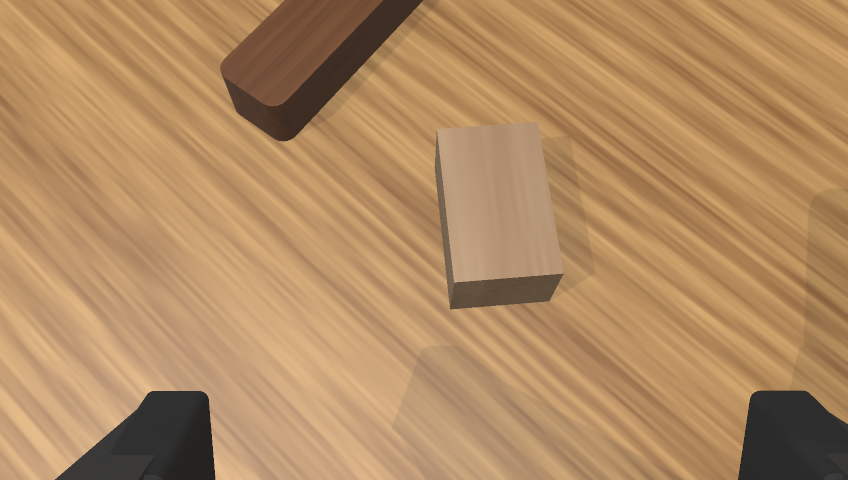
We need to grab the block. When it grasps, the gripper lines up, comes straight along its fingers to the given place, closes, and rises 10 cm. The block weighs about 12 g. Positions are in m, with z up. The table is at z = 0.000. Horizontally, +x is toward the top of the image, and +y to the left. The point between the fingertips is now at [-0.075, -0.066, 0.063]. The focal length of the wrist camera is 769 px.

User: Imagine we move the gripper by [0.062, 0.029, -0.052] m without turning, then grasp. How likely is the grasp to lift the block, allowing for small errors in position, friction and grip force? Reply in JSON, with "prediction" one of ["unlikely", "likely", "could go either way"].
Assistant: {"prediction": "unlikely"}

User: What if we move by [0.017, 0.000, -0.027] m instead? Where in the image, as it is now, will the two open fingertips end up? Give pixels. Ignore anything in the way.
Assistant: [256, 373] and [671, 373]

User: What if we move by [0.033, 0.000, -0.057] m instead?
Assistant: [286, 337] and [623, 337]

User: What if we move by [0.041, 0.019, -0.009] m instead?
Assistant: [142, 223] and [579, 224]

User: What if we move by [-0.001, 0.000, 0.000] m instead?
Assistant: [213, 455] and [742, 455]

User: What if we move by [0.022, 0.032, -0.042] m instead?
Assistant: [118, 368] and [495, 368]
